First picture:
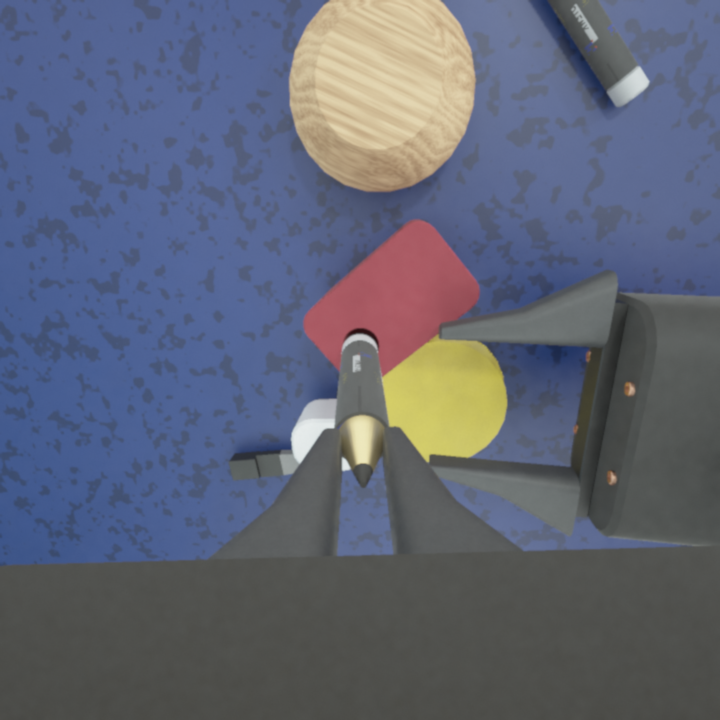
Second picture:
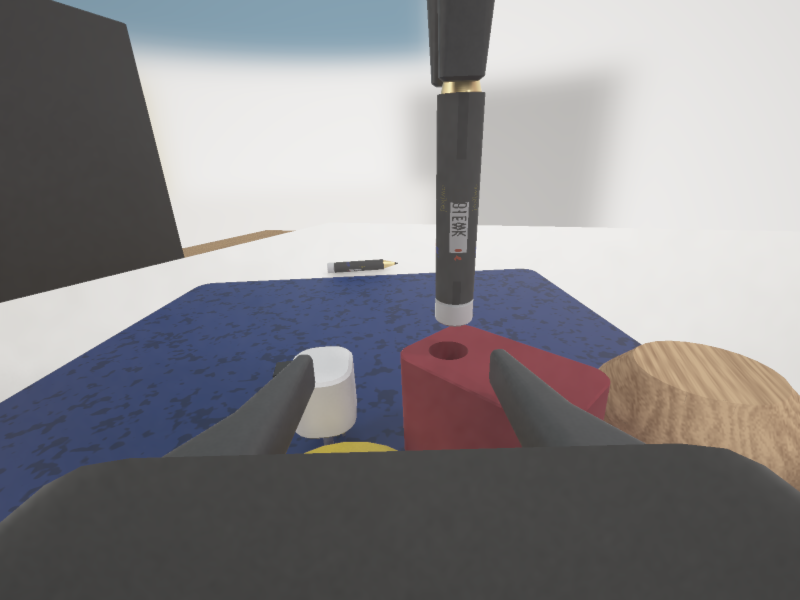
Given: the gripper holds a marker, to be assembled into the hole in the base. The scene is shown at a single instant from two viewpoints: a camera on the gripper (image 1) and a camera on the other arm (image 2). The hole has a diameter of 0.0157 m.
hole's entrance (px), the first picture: (360, 345)
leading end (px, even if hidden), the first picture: (359, 350)
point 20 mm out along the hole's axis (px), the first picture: (356, 359)
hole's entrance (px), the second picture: (448, 350)
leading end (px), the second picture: (453, 318)
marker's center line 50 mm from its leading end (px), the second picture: (458, 183)
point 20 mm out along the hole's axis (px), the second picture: (448, 303)
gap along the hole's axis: 0.0138 m
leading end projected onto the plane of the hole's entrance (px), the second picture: (453, 350)
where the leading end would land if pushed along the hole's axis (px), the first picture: (362, 341)

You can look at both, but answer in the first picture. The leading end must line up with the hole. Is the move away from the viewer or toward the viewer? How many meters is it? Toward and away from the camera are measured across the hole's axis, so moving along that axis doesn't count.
away, 0.0020 m

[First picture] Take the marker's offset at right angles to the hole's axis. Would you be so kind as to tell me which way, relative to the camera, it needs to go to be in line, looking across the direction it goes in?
Away from the camera

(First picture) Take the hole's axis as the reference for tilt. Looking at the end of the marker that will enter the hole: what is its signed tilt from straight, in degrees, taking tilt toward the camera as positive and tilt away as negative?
-2°

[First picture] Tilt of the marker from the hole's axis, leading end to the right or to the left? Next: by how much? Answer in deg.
left, 6 deg

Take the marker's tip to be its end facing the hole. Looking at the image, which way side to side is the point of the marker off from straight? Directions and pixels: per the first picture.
Left

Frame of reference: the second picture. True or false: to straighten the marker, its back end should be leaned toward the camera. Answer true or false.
false

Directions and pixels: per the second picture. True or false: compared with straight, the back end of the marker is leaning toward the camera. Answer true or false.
true
